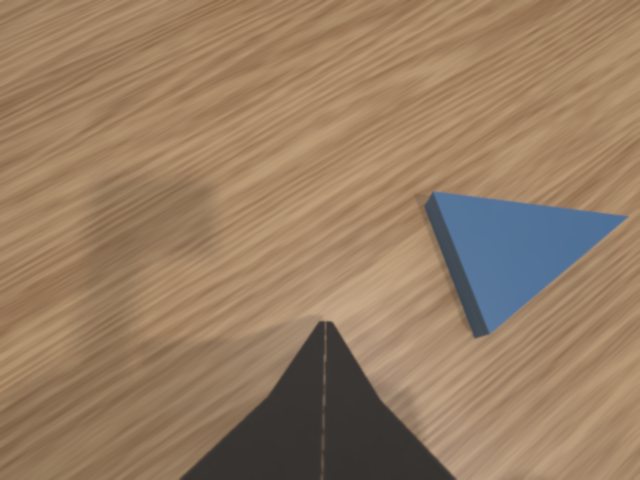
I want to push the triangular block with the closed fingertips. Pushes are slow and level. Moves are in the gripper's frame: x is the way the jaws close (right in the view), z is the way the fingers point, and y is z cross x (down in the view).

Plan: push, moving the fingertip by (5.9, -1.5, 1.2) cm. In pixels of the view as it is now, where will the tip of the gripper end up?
(497, 276)

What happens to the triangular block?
It slides, and turns counterclockwise by about 15° (seen from above).
